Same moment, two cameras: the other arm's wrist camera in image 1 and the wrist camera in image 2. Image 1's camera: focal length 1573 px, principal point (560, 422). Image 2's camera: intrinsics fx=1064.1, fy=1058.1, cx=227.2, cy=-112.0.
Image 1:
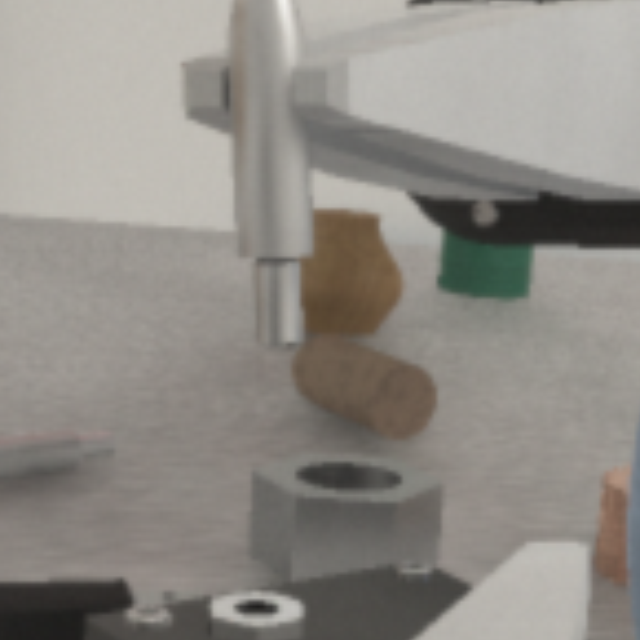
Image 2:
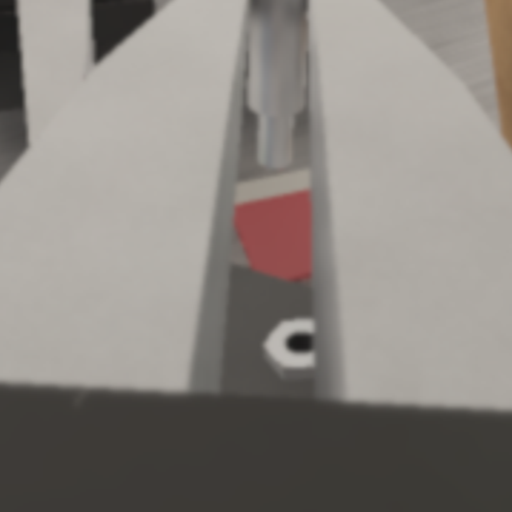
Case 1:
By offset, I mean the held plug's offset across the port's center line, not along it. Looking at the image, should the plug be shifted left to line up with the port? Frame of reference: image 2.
No

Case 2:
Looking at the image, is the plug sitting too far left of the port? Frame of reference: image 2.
Yes

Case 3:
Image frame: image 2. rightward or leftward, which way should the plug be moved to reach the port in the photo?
rightward

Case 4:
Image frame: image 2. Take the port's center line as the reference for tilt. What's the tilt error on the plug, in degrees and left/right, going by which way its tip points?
6.4° left

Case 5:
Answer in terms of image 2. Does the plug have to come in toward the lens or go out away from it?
in

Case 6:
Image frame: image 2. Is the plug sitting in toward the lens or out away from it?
out
